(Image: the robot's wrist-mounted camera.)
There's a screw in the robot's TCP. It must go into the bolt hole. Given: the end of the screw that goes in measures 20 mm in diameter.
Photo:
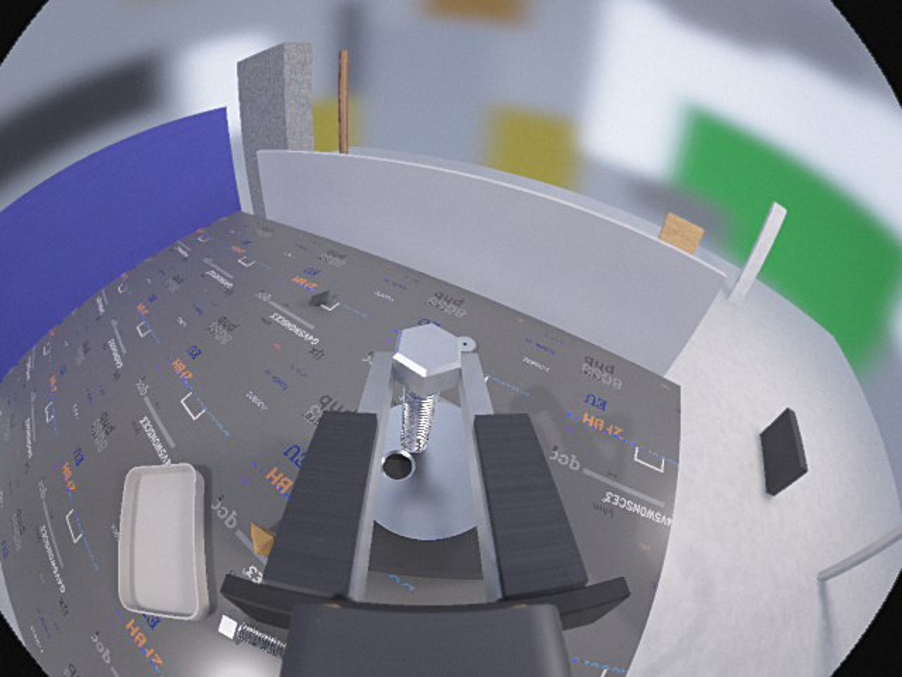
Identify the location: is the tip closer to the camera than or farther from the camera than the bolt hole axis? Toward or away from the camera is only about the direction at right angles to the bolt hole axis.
Farther
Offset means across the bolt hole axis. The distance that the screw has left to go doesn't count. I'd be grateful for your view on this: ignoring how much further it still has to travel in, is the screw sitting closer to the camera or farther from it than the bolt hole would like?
farther
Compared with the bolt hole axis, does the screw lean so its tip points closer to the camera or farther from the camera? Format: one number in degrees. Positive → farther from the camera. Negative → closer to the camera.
1
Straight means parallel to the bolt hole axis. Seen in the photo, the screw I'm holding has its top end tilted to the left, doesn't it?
No
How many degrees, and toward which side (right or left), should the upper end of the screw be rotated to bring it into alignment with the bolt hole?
3° to the left
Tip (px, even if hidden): [413, 441]
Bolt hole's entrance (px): [397, 465]
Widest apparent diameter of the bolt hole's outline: 30 px
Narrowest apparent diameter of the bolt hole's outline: 26 px
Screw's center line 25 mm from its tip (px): [416, 422]
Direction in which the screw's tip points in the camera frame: [-0.14, 0.72, 0.68]
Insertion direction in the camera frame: [-0.07, 0.73, 0.68]
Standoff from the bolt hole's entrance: 9.5 mm
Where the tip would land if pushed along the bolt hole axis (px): [413, 447]
